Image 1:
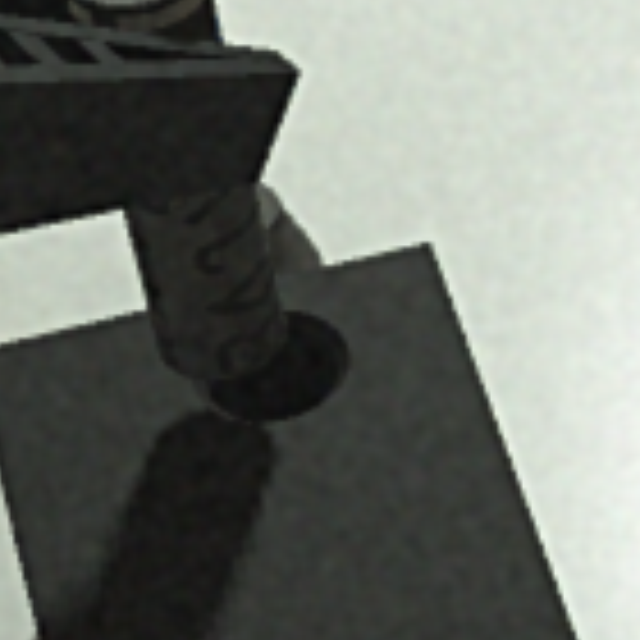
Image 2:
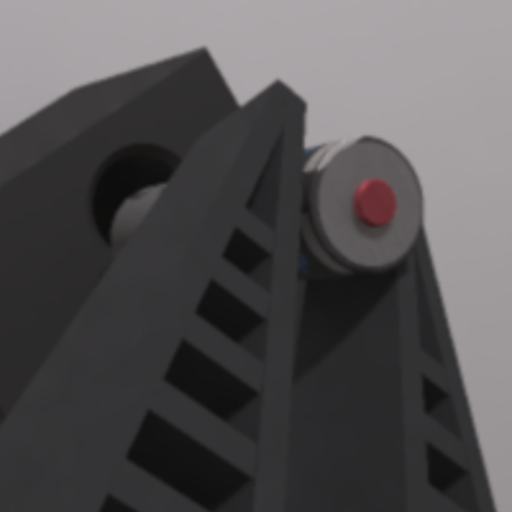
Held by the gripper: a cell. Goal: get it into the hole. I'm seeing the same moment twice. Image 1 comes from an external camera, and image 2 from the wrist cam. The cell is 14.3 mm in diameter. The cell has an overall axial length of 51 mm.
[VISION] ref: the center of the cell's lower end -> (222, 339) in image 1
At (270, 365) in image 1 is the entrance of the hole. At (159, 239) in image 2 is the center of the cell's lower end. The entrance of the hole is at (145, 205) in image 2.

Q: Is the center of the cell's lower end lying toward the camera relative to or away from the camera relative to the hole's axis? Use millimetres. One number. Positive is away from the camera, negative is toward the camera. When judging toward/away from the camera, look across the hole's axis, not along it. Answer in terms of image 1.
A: -3
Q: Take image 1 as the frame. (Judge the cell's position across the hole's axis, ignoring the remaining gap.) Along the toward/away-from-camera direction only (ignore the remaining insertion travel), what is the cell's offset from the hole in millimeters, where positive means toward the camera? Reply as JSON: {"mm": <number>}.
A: {"mm": 3}
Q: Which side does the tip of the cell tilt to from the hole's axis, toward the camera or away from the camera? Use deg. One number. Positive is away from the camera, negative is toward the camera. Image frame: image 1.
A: -3
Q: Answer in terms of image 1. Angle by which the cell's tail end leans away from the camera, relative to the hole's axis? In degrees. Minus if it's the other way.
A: 3
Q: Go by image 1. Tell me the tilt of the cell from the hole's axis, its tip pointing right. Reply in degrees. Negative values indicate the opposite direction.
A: 2
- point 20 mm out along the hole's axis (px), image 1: (245, 233)
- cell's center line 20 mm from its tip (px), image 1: (189, 197)
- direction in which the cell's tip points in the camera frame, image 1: [0.10, 0.67, 0.73]
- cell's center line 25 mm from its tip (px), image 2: (251, 224)
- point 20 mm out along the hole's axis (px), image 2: (218, 195)
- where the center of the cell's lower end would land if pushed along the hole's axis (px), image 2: (130, 242)
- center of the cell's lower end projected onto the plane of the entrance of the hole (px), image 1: (233, 393)
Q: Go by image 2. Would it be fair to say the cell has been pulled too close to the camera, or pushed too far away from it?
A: pulled
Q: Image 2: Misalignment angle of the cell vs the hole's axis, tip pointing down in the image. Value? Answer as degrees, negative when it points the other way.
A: 2
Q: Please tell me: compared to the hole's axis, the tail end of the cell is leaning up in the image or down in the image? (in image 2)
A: up
